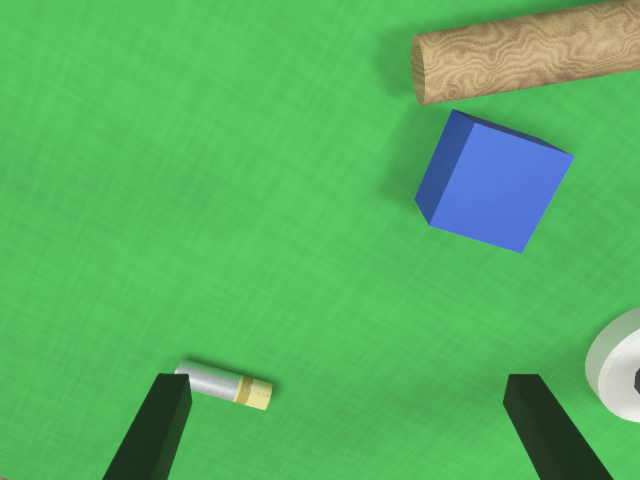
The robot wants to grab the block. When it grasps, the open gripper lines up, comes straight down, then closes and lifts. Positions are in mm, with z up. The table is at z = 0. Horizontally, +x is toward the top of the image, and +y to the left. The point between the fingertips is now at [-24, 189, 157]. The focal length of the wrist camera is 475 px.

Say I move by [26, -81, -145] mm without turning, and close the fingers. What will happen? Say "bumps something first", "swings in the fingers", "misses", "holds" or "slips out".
holds

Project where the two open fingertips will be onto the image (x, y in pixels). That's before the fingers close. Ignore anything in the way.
[396, 167] and [564, 168]

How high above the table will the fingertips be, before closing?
13 mm
